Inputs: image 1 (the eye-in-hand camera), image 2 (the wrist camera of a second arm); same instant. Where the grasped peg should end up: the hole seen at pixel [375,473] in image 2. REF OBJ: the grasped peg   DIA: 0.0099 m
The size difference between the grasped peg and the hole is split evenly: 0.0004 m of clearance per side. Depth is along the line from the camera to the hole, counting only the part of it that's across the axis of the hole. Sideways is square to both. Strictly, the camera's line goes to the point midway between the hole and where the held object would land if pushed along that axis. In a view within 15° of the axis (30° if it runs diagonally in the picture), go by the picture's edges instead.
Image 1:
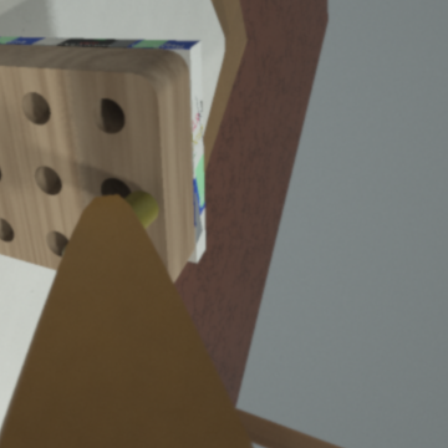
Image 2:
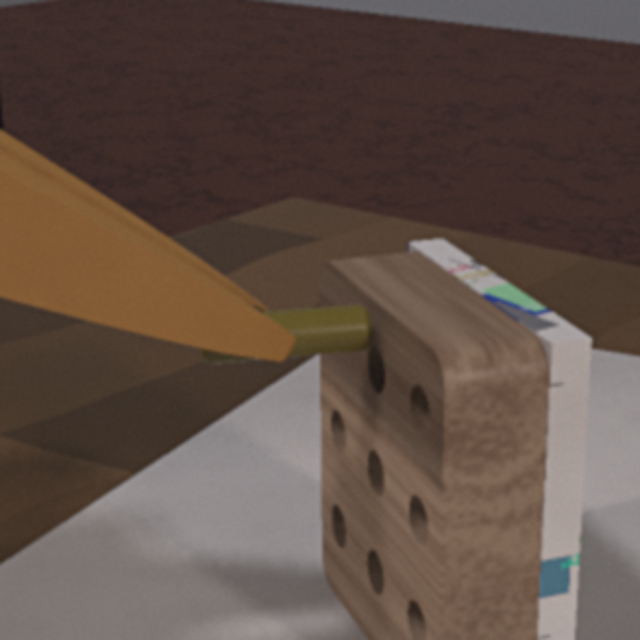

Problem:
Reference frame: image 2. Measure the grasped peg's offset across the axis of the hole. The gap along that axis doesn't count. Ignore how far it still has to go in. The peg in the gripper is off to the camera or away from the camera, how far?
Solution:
To the camera, 14 mm.

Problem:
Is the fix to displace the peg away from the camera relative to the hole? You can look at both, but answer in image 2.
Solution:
Yes

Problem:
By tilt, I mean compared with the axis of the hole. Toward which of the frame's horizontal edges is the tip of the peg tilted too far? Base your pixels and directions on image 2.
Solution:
Toward the bottom edge

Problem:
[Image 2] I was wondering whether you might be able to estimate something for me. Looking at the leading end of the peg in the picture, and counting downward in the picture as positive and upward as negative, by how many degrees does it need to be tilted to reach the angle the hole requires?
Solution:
-3°

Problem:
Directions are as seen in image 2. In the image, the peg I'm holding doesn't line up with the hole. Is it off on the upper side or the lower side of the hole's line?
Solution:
upper

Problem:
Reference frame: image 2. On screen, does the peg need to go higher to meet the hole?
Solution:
No

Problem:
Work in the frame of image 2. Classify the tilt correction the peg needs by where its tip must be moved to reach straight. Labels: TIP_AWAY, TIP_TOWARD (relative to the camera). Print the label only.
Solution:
TIP_AWAY
